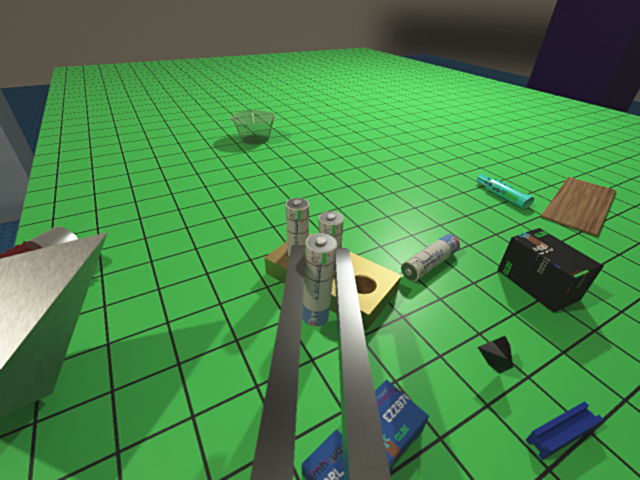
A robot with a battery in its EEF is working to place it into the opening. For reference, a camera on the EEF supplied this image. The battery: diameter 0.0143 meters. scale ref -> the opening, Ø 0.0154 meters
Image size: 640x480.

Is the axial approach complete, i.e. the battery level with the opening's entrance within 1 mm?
Yes
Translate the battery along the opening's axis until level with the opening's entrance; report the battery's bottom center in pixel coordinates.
x=315, y=316
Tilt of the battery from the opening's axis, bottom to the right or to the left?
Left
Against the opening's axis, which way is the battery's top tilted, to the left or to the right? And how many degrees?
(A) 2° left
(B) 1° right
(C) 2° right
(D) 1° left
C
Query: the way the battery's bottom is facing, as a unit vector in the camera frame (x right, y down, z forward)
[-0.06, 0.80, 0.60]
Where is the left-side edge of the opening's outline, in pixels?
x=349, y=282
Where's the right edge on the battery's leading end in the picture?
x=328, y=318
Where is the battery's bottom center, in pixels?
x=315, y=316
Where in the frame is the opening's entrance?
x=362, y=284
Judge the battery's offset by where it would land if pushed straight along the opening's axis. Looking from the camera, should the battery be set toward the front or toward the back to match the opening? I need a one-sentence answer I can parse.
It should be set toward the back.
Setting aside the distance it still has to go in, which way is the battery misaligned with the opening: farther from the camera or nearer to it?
Nearer
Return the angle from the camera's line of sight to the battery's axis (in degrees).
41
